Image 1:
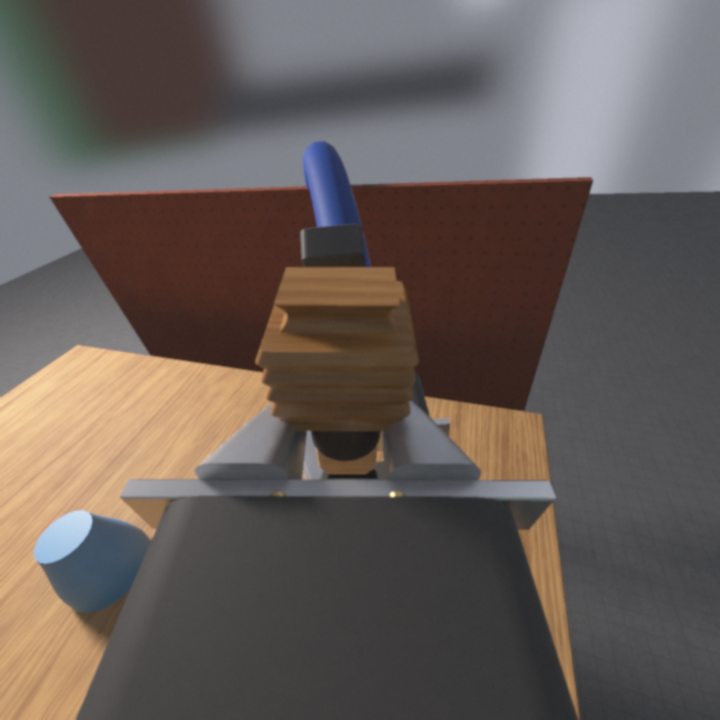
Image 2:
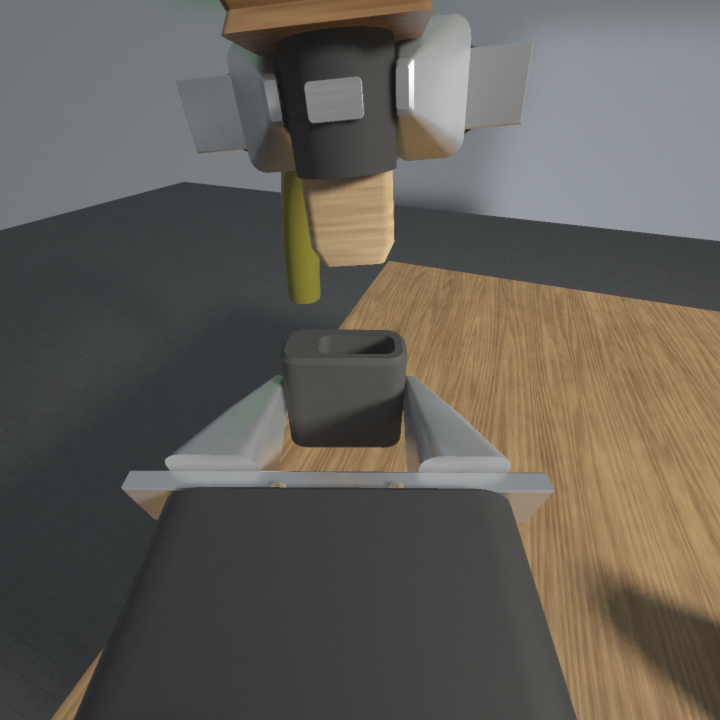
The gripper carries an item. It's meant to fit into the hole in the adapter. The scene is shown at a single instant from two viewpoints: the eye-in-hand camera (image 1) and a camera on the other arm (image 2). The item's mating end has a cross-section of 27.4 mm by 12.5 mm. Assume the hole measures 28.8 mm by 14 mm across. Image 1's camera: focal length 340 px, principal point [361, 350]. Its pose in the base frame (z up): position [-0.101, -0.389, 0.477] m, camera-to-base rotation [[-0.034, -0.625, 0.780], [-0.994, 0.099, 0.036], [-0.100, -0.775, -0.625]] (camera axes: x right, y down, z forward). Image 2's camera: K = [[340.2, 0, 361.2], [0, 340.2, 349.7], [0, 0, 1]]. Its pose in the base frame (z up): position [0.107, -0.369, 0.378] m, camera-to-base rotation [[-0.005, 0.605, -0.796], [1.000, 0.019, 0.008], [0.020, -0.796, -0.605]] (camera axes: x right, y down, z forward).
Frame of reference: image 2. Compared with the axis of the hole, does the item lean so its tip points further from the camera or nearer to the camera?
further
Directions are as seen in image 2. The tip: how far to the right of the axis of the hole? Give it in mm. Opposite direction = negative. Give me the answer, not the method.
-0.5
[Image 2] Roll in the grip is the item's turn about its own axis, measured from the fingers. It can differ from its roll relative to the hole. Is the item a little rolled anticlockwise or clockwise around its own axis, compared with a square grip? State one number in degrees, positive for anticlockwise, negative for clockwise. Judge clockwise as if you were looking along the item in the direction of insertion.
0
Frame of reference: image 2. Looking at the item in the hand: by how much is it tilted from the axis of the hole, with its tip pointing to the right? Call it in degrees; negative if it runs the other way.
5
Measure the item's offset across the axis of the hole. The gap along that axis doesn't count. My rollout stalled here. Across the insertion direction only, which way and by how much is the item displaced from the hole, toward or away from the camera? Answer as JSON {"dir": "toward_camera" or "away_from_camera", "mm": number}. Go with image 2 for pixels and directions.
{"dir": "away_from_camera", "mm": 5.3}
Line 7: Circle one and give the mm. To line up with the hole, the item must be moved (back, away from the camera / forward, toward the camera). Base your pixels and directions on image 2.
Forward, toward the camera, 5.3 mm
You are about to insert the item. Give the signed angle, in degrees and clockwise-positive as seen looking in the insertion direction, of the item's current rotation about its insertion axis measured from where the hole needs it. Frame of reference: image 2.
+2°
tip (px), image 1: [347, 464]
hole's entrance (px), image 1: [352, 481]
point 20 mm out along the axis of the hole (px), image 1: [348, 464]
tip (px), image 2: [354, 260]
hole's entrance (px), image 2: [356, 344]
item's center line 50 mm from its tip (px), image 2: [338, 76]
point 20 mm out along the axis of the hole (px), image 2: [356, 294]
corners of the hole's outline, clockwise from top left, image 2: [320, 335], [393, 335], [396, 354], [316, 353]
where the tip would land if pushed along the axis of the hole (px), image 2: [355, 337]
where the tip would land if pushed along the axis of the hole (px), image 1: [353, 490]
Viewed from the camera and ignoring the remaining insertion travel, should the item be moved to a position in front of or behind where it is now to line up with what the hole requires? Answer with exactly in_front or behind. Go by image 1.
behind
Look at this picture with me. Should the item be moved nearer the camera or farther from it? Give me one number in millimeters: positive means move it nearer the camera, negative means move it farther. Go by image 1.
-5.3 mm
